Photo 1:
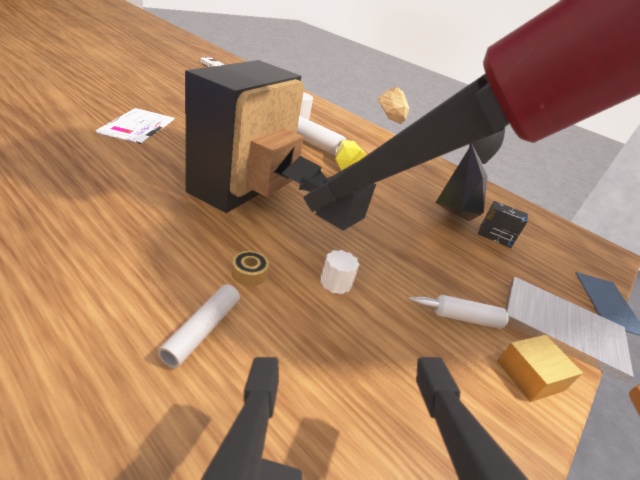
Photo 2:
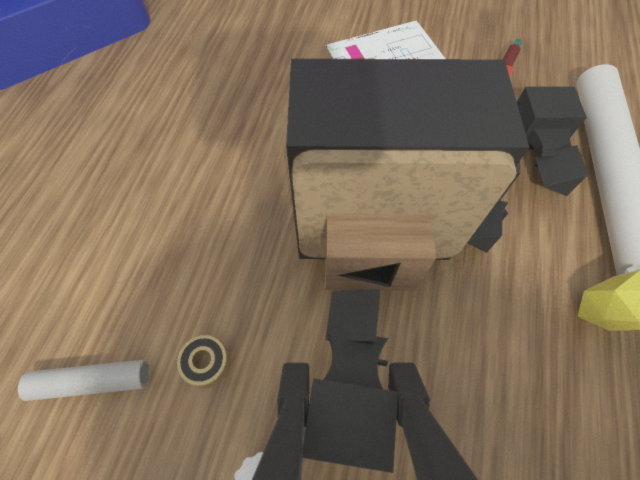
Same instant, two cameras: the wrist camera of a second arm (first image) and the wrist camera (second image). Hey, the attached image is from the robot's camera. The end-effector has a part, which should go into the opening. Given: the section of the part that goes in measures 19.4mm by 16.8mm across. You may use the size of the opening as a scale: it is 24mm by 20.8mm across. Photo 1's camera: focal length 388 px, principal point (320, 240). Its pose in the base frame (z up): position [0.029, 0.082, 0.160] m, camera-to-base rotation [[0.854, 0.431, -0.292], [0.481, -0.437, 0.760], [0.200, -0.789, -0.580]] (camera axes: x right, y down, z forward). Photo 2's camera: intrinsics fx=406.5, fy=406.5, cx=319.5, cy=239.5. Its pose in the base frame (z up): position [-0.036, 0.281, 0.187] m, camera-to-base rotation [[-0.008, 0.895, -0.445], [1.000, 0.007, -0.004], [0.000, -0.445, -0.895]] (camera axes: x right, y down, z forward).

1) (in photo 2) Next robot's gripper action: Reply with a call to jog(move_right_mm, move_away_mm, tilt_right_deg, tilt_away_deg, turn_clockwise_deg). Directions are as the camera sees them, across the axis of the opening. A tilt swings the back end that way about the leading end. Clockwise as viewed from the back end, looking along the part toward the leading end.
jog(5.7, 3.5, 8, 1, -2)
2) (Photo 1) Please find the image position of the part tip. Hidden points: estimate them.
(292, 169)
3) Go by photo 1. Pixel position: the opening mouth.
(285, 166)
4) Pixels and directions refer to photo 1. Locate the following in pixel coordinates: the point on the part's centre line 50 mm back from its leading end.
(351, 202)
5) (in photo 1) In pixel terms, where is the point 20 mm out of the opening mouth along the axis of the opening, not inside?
(309, 176)
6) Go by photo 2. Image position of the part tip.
(361, 294)
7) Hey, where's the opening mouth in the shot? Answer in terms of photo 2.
(375, 275)
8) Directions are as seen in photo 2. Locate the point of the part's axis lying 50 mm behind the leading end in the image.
(345, 440)
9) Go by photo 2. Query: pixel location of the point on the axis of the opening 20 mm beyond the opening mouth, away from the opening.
(378, 325)
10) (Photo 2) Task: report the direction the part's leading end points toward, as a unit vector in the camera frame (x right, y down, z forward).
[0.15, -0.89, 0.44]
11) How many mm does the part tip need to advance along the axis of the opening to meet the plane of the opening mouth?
8.9 mm
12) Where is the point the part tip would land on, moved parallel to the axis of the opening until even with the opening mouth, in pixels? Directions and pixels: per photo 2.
(360, 272)
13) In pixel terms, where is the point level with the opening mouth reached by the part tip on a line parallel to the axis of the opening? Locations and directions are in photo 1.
(281, 165)
